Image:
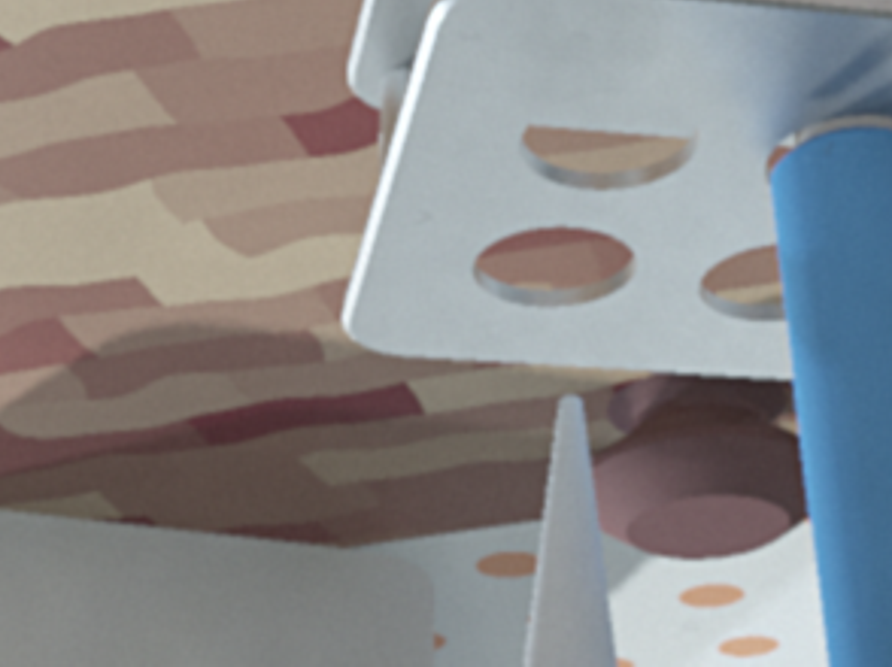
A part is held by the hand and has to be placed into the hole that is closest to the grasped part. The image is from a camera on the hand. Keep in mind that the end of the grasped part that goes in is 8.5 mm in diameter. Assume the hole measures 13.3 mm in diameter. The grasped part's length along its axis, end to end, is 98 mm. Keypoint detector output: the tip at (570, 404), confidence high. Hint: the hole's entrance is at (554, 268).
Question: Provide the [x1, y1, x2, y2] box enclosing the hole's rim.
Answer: [472, 226, 636, 307]
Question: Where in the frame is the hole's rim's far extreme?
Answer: (556, 307)
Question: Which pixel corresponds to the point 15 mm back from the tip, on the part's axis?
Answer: (571, 533)
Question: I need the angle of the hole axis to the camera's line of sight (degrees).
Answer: 61°
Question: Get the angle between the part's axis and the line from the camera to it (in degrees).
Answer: 36°
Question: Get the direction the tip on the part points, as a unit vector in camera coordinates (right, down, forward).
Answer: [0.00, -0.39, 0.92]
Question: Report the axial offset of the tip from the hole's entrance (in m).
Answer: 0.0134 m
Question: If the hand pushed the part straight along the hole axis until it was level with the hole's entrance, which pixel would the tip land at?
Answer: (563, 248)
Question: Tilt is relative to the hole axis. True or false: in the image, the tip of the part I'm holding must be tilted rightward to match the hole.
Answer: False
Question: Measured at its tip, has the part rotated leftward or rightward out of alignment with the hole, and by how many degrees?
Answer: Rightward, 2°
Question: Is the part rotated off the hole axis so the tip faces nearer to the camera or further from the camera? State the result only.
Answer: Further
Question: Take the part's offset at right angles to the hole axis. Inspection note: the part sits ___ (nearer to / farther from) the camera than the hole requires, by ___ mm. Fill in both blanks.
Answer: Nearer to, 3.1 mm
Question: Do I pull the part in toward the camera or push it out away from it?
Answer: Push it out away from the camera, 3.1 mm.
